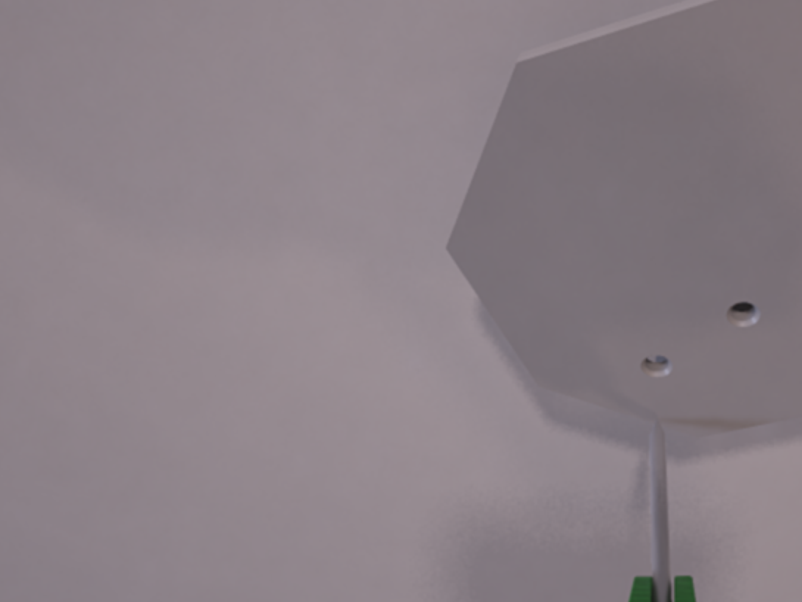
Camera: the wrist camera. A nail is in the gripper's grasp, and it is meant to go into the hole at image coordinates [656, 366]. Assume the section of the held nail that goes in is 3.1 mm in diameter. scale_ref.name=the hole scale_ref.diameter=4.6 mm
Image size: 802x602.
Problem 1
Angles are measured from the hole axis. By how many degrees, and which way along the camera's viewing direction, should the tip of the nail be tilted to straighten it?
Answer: 9° toward the camera

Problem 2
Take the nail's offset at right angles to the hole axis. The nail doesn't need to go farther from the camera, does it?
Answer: No, it doesn't.

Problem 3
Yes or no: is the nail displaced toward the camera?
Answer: No

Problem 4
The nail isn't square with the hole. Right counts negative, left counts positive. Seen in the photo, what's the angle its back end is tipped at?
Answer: -2°
